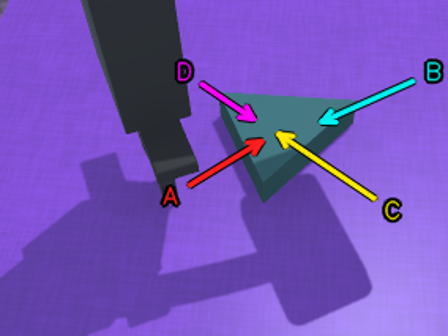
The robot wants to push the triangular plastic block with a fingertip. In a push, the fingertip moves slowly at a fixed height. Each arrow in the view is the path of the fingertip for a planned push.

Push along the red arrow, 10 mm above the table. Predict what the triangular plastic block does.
It slides along with almost no turn.

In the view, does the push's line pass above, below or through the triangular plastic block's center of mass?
Through it

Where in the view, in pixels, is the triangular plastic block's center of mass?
(279, 134)

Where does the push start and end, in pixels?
From (189, 185) to (261, 141)
